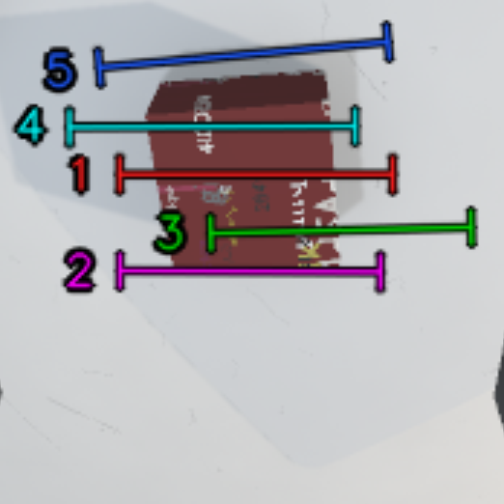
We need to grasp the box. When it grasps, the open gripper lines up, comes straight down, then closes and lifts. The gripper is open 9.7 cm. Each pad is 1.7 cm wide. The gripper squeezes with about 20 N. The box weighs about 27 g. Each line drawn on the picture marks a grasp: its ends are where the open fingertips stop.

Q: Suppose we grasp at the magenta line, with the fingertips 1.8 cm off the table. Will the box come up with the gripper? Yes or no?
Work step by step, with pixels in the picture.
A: Open fingertips: [119, 270] and [380, 271]
Way in: clear.
The fingers overlap it by 1.2 cm from their tips.
They meet a corner or a slope.
That's too steep for friction to hold.
Answer: No
